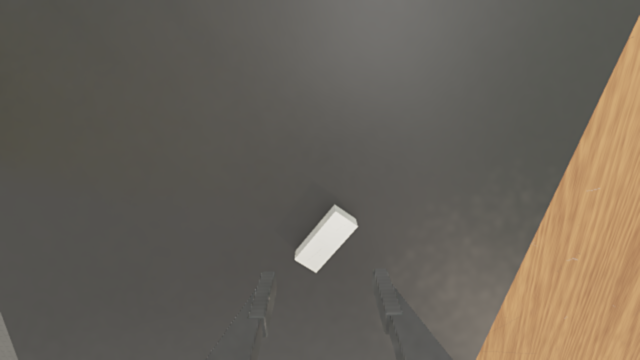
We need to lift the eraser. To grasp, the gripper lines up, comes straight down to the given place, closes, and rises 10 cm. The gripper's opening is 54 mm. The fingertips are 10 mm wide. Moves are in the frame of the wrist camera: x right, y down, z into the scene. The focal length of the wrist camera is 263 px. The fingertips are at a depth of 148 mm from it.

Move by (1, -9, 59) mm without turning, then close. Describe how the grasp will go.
It's held firmly, and lifts cleanly.

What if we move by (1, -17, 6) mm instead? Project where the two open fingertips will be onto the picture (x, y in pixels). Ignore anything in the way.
(279, 247) and (371, 245)

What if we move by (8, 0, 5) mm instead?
(291, 277) and (383, 275)

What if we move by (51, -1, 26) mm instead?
(360, 264) and (441, 262)

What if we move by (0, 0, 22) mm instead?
(282, 267) and (365, 264)

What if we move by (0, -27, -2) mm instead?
(275, 233) and (372, 231)

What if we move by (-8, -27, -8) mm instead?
(258, 234) and (359, 231)
